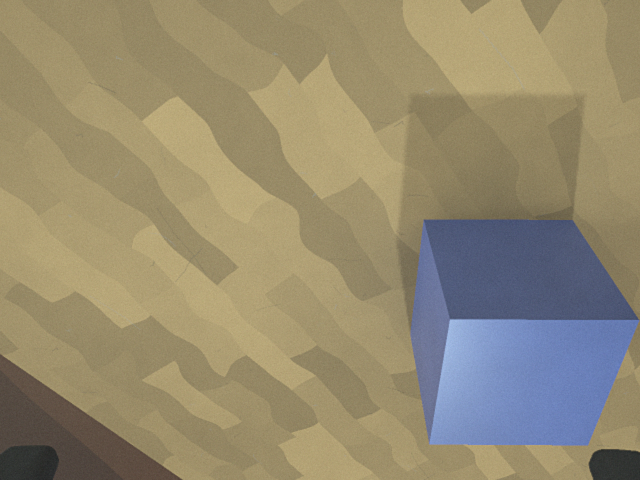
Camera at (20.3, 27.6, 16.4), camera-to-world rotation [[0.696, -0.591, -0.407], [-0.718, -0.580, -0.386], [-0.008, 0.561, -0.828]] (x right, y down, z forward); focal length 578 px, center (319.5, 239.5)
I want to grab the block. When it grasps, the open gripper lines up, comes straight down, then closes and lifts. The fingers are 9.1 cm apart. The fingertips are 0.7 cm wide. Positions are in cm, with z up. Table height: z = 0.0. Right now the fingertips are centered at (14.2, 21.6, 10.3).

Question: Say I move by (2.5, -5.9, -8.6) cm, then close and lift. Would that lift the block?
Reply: Yes

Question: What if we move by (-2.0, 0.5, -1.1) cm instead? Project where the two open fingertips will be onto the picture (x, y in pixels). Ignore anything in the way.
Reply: (3, 439) and (466, 443)

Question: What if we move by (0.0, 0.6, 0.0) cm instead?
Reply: (27, 440) and (572, 443)

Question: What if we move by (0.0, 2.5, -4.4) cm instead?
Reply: (34, 229) and (452, 231)

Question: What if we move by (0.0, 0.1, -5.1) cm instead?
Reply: (135, 273) and (509, 274)

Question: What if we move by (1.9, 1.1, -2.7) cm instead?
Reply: (110, 260) and (591, 262)
